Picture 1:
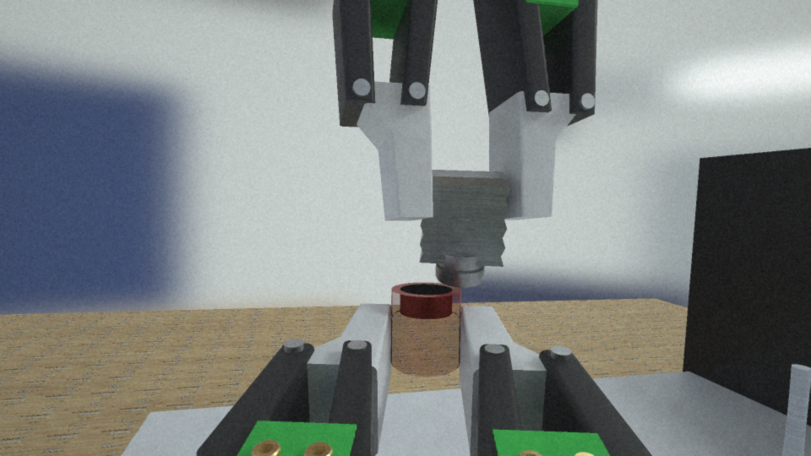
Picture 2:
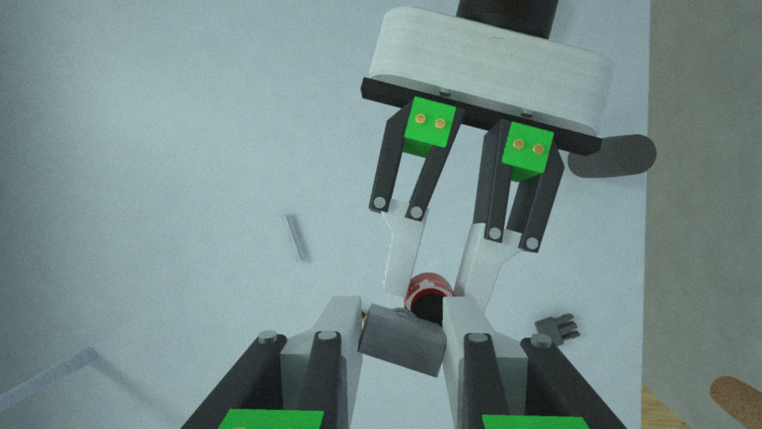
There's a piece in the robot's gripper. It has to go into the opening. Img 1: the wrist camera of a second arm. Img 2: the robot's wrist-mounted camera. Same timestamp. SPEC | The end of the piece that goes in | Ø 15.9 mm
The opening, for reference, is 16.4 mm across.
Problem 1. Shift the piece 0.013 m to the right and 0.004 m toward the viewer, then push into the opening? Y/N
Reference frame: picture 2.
No. Swing the piece's rear end 3° to the left and 12° away from the viewer, pivoting on its tip. Then make that move, and guide it straight in.
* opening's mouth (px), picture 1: [426, 289]
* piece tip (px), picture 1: [459, 277]
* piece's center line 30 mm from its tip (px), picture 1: [464, 188]
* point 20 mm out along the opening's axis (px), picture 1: [427, 225]
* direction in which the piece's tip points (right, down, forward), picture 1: [-0.02, 0.96, 0.29]
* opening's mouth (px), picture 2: [432, 313]
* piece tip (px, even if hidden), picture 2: [399, 328]
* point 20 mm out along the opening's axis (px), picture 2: [436, 333]
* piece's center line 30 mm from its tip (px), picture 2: [402, 342]
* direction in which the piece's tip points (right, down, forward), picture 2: [0.01, 0.13, 0.99]
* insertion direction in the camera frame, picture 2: [0.05, -0.09, 0.99]
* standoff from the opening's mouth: 0.002 m
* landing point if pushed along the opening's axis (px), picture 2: [399, 326]
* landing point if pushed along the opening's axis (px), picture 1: [459, 284]
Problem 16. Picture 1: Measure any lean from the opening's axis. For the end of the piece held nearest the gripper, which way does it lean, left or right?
right
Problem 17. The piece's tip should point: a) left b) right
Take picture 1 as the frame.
b
